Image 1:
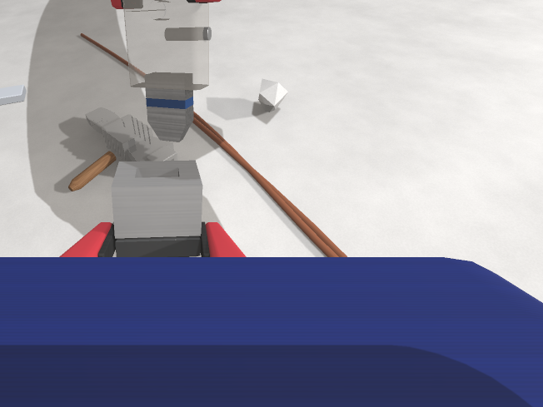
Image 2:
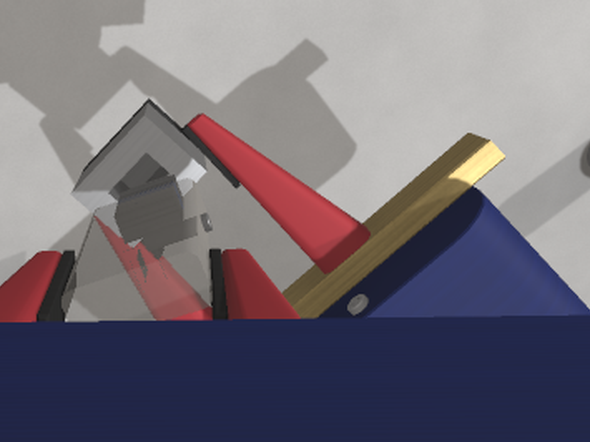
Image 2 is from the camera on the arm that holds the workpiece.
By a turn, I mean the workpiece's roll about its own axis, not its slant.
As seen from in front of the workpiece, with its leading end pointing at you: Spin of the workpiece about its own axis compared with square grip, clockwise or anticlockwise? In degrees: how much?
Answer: clockwise, 19°
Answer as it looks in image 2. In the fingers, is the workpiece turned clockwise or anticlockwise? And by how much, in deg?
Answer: anticlockwise, 19°
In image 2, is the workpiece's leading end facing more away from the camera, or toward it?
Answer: away
